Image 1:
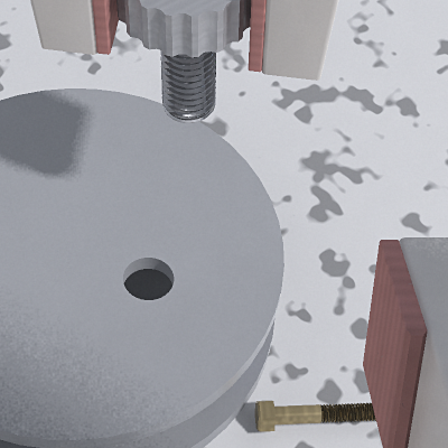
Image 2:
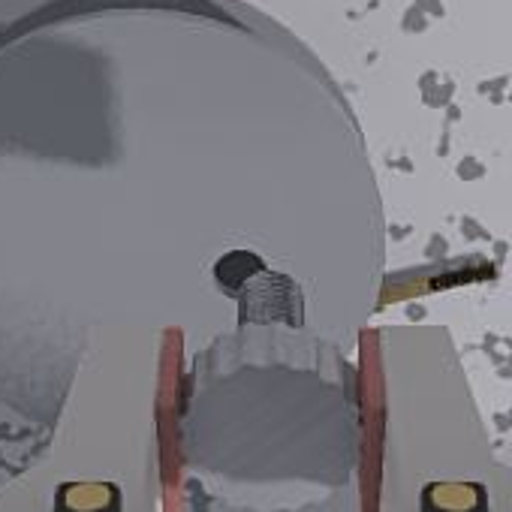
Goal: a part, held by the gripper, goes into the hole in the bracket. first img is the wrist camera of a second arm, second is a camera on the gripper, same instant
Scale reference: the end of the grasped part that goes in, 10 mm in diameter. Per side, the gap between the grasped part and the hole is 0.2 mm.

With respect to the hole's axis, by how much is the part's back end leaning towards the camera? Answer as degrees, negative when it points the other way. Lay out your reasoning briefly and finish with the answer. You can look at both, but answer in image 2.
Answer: If it were straight, the part would be seen about 29° from end-on
It's seen about 30° from end-on
Its back end leans 30 - 29 = 1° away from the camera, so its tip points towards the camera
=> -1
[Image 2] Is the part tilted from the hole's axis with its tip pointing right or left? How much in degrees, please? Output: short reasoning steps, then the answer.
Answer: Tip at (271,297)
30 mm back along its center line: (271,414)
If it were straight, that would be at (281,409)
The difference has a component of 10.4 px left
At about 7.7 px/mm, that's 10.4 / 7.7 = 1.4 mm
Its back end leans asin(1.4 / 30) = 3° that way, so its tip points right
=> Right, 3°
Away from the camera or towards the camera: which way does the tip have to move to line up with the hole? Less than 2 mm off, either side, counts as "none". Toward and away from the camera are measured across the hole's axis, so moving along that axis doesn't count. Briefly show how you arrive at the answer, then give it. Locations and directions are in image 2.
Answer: Image 2: tip at (271,297), hole at (240,275)
Image 1: tip at (188,103), hole at (148,278)
Let g be the gap along the axis, d the offset away from image 2's camera, and s the offset to the right in image 2
s ≈ 4.9 mm
In image 2 it looks 3.5 mm out along the axis: 0.47 g + 0.88 d - 0.02 s = 3.5
In image 1 it looks 32.3 mm out along the axis: 0.55 g - 0.83 d - 0.09 s = 32.3
Solving: g = 36.4 mm, d = -15.3 mm
=> Away
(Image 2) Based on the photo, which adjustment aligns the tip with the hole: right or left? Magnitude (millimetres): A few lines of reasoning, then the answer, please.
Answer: Tip at (271,297), hole at (240,275)
Gap along the axis ≈ 36.7 mm
Pushed straight in, it lands at (262,196)
Its miss has a component of 27.0 px right
Scale that way ≈ 5.55 px/mm
Offset = 27.0 / 5.55 = 4.9 mm
=> Left, 4.9 mm
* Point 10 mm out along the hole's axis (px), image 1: (149,250)
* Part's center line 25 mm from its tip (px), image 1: (188,7)
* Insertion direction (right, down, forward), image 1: [0.00, 0.50, 0.86]
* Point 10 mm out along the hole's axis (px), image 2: (241,301)
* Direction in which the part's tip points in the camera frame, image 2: [0.00, -0.59, 0.80]
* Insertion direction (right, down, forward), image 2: [-0.04, -0.57, 0.82]
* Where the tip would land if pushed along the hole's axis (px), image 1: (181,220)
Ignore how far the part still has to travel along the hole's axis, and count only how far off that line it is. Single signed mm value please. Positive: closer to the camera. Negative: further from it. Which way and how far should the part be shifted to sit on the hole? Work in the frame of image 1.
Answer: 14.7
